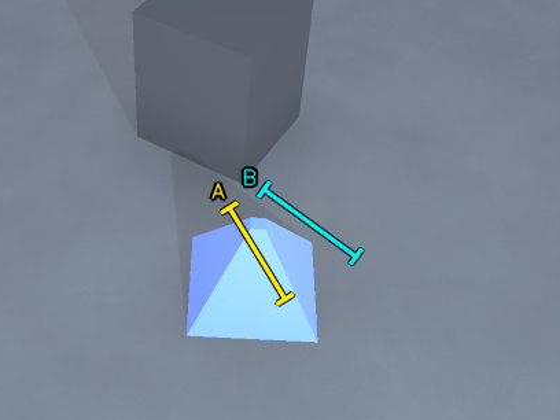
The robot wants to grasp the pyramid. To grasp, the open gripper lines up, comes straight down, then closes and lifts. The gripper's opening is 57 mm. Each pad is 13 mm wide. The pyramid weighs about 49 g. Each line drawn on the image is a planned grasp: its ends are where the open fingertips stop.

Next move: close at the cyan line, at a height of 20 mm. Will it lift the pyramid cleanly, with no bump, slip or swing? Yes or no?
No
